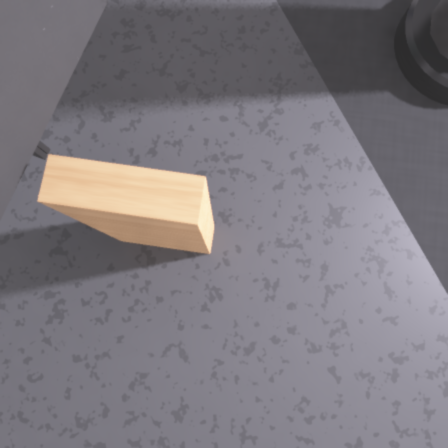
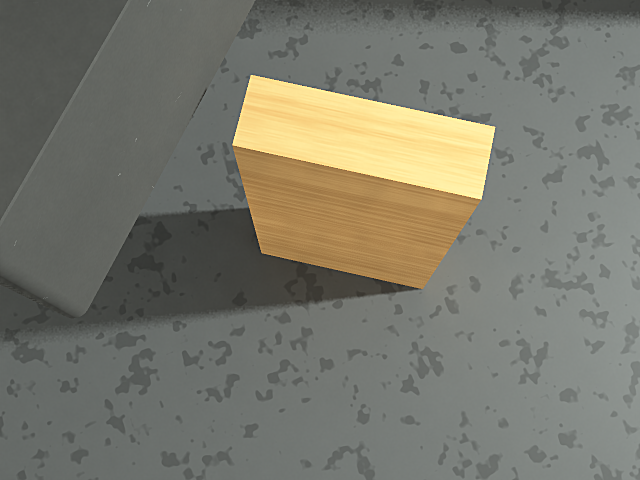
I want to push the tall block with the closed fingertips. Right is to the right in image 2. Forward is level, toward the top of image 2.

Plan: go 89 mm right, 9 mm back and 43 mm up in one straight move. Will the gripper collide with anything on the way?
Yes.
